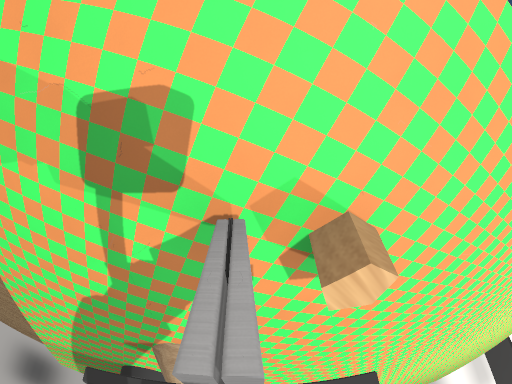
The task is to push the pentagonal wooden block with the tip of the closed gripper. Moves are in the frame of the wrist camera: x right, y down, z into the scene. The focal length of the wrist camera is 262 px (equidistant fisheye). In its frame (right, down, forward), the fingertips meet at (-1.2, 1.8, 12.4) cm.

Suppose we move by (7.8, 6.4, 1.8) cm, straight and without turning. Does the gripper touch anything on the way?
Yes

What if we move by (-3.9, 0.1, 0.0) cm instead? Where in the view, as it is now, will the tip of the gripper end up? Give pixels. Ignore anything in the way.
(155, 228)

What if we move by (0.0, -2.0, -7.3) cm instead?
(198, 179)

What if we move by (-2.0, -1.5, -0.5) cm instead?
(188, 197)

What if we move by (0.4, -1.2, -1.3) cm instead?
(237, 205)
